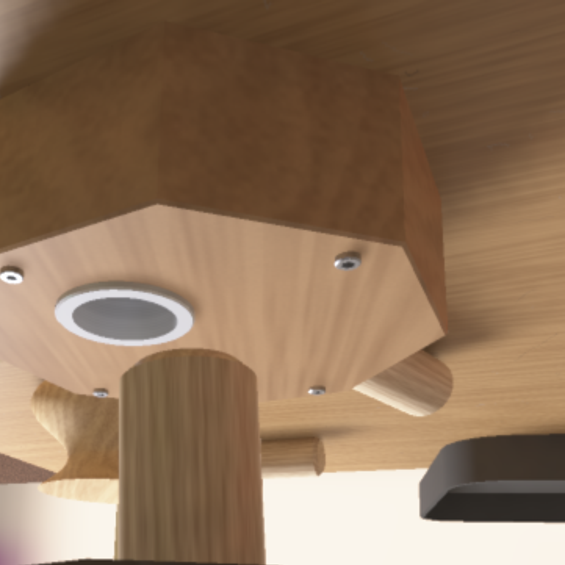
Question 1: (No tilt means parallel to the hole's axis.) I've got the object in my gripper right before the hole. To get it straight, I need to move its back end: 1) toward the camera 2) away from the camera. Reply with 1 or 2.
2
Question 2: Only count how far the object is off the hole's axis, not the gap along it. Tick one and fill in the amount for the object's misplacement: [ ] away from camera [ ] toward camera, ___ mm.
Toward camera, 29 mm
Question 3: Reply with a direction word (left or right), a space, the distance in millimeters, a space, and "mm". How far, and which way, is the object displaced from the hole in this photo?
right 11 mm
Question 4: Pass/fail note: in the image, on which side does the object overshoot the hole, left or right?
Right
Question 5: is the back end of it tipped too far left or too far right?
right
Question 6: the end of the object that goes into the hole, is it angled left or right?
left
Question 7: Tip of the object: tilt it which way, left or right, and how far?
3° to the right
